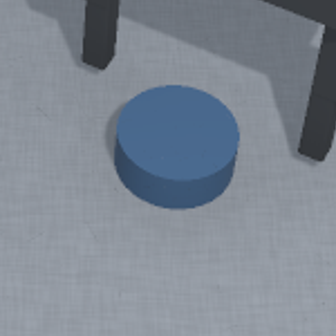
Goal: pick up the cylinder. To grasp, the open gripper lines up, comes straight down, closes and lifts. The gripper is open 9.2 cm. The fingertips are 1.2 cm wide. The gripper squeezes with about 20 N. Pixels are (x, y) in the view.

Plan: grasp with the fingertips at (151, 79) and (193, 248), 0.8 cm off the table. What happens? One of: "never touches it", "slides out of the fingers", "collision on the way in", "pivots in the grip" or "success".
success
